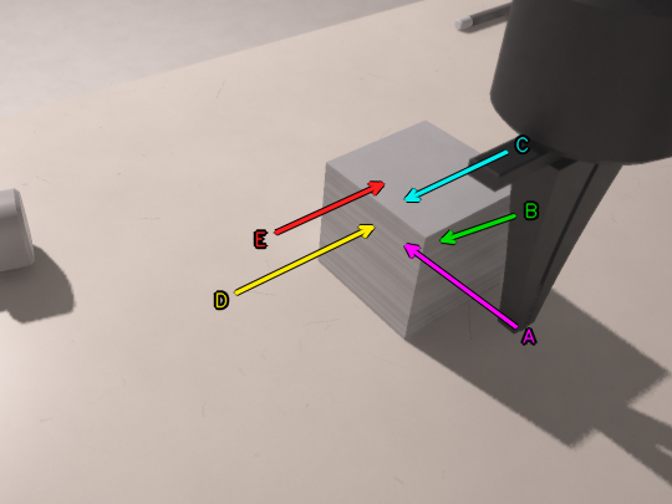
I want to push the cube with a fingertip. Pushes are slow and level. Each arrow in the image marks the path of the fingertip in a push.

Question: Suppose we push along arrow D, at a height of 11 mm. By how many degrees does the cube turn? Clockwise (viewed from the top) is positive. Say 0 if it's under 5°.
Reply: 40
